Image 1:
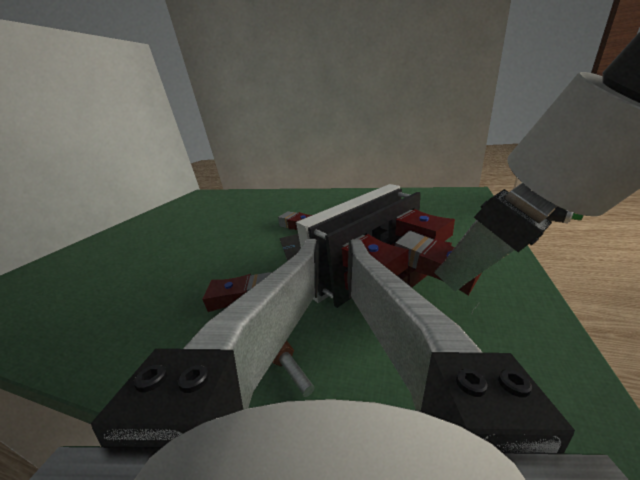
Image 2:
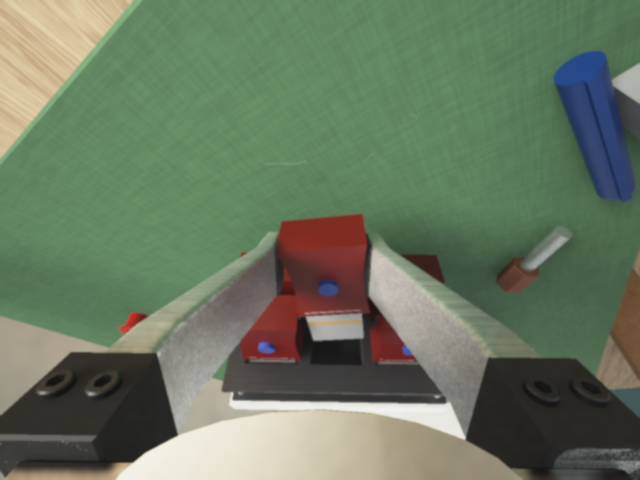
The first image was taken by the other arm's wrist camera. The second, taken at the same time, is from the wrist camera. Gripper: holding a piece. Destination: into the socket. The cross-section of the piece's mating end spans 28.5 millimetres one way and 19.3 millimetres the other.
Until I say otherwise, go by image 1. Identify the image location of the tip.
(401, 244)

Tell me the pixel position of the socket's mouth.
(382, 234)

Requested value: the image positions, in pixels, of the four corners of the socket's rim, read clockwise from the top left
(372, 230), (392, 220), (391, 238), (373, 249)

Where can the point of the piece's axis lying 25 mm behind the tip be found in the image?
(424, 253)

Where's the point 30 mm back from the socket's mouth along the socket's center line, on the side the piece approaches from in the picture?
(406, 243)

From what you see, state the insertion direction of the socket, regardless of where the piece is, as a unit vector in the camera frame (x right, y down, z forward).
[-0.65, -0.30, 0.70]

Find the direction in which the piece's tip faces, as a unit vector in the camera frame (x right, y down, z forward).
[-0.76, -0.36, 0.55]

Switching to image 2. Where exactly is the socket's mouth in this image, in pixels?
(336, 345)

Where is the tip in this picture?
(338, 324)

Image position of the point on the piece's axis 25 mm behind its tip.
(333, 300)

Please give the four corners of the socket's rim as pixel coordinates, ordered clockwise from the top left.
(312, 327), (359, 328), (362, 363), (311, 362)

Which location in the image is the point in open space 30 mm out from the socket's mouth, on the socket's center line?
(338, 326)

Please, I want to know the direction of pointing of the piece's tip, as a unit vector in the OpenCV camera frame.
[0.14, 0.74, 0.66]

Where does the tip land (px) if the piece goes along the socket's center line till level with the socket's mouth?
(336, 339)

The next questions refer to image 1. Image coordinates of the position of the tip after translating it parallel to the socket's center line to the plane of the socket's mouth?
(382, 237)

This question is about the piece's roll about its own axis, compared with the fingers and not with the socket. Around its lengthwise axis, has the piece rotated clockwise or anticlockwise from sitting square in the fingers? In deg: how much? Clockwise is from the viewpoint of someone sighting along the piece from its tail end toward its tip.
1° clockwise

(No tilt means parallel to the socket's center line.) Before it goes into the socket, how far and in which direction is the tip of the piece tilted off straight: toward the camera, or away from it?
11° toward the camera

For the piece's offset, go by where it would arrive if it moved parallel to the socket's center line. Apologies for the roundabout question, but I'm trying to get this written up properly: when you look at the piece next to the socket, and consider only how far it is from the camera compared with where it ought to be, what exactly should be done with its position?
Move it closer to the camera

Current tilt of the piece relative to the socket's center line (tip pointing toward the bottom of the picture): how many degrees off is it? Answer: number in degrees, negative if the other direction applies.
-2
